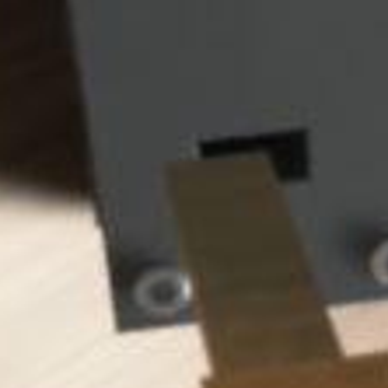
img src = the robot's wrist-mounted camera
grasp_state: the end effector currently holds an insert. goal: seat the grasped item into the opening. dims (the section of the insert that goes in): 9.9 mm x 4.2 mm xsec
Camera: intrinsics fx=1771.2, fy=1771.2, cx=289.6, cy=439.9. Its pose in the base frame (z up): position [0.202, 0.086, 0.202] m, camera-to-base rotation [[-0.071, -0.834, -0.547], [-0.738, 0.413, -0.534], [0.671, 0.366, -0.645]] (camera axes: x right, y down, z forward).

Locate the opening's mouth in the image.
(253, 160)
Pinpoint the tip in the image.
(216, 177)
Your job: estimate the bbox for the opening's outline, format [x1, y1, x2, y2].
[195, 129, 309, 191]
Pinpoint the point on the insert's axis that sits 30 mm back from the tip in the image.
(266, 334)
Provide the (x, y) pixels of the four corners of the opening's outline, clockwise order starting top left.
(195, 142), (305, 129), (309, 178), (201, 191)
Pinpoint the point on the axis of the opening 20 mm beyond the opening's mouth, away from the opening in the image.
(277, 247)
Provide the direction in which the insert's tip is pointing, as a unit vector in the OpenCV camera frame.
[-0.17, -0.54, 0.82]
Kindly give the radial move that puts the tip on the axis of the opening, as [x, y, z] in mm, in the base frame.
[-4.6, -3.7, 2.6]
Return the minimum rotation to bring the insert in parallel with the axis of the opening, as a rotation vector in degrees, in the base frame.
[-2, 1, 0]
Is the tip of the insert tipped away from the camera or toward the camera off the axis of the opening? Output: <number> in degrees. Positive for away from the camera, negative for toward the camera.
-1.0
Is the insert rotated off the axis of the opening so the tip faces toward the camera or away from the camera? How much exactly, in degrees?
Toward, 1.0 degrees
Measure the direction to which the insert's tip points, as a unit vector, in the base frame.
[0.01, -0.54, -0.84]
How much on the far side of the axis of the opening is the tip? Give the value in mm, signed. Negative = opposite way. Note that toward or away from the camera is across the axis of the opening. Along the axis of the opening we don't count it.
-5.2
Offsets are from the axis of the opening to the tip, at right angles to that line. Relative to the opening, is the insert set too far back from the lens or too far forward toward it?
Too far forward toward the lens, 5.2 mm.
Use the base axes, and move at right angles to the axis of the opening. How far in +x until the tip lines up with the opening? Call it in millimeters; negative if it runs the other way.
-4.6
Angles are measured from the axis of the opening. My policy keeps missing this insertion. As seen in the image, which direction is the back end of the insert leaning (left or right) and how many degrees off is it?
Right, 2.1 degrees
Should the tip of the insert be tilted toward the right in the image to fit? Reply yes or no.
yes
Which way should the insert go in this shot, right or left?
It should go right.
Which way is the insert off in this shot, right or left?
It's off to the left.
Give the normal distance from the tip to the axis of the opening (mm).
6.5 mm
